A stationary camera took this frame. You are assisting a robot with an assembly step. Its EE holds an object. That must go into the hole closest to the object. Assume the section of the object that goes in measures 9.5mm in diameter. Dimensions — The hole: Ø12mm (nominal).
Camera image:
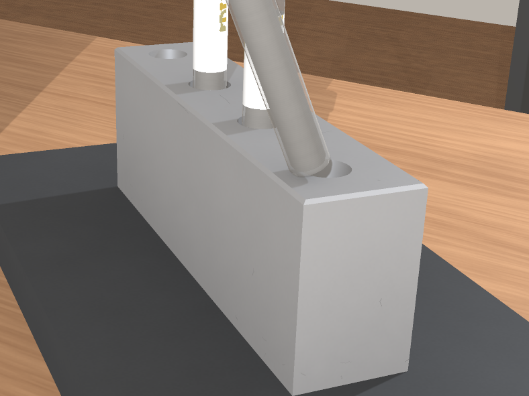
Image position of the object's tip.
[310, 166]

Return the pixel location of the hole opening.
[325, 168]

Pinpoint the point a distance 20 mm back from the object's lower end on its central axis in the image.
[281, 86]

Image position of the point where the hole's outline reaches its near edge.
[324, 177]

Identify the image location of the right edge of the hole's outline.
[351, 169]

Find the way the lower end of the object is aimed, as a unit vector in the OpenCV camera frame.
[0.33, 0.81, 0.48]

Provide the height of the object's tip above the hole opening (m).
0.0018

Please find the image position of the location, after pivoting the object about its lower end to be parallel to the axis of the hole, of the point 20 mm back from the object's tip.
[315, 77]

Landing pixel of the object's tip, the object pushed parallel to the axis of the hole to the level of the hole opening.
[310, 173]

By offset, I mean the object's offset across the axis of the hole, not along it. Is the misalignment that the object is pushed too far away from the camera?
No

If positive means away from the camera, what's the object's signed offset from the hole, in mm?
-3.9 mm

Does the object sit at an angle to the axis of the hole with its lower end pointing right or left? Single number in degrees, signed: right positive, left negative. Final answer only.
21

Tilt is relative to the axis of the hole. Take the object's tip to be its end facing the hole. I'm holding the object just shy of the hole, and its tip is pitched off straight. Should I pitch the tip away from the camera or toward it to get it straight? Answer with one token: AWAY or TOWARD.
TOWARD

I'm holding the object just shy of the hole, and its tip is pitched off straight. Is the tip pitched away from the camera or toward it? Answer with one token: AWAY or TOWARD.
AWAY

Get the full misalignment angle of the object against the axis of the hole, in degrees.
22
